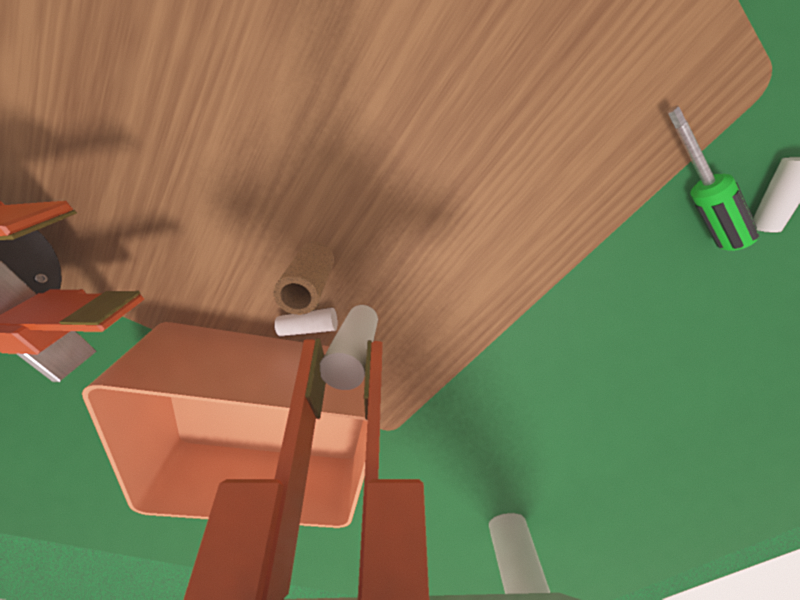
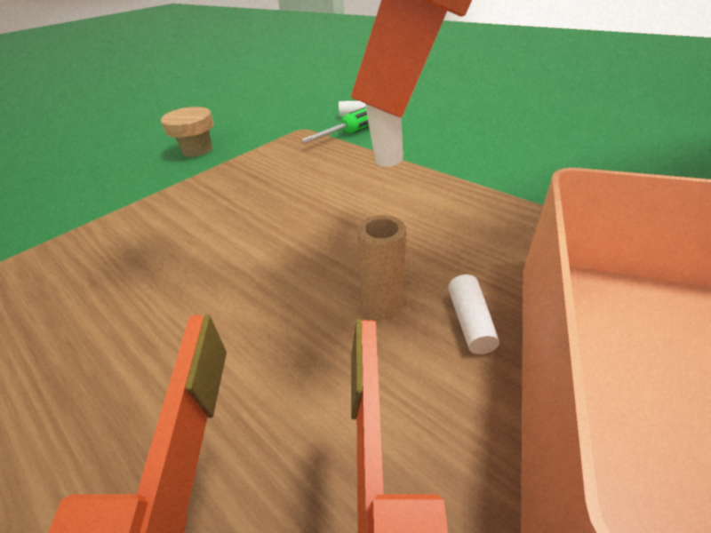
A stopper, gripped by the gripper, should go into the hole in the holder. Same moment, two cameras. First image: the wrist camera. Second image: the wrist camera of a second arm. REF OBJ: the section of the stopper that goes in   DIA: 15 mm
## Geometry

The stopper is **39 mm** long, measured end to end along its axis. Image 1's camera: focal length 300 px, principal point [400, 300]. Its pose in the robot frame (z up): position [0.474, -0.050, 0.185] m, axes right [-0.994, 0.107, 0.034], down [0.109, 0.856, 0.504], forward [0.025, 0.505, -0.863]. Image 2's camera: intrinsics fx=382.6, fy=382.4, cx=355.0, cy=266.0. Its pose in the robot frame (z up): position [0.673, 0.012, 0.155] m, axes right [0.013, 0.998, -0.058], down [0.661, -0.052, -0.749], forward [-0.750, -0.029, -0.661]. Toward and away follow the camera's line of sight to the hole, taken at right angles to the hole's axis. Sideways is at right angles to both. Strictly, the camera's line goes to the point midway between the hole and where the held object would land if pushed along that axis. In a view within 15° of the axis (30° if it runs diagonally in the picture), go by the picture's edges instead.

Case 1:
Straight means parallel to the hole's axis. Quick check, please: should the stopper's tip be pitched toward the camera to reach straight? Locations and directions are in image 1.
Yes

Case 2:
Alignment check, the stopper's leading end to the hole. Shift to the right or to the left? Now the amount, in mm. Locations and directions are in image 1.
33.4 mm left

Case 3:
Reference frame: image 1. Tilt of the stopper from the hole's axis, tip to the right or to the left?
Right

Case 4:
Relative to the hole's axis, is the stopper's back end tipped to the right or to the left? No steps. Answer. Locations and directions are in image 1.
Left

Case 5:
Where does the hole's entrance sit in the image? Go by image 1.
[295, 296]

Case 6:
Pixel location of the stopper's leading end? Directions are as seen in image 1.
[363, 318]

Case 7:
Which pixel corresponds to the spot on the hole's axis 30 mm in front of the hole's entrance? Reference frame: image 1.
[277, 332]

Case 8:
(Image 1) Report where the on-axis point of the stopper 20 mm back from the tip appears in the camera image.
[353, 341]

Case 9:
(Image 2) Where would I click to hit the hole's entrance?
[381, 228]

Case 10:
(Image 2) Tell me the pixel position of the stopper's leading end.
[389, 158]

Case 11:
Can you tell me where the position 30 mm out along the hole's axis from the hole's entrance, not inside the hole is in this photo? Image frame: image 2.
[380, 168]

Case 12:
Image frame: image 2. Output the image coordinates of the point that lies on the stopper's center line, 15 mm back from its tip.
[386, 130]

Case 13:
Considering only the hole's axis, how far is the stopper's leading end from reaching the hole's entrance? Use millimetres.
17.2 mm

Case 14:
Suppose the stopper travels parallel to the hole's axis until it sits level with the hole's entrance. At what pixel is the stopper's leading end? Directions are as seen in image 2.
[389, 189]

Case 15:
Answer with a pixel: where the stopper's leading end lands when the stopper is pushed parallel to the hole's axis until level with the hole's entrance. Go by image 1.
[365, 299]

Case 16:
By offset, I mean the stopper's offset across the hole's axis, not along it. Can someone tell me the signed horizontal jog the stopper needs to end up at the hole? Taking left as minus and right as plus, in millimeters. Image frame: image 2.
-3.8 mm
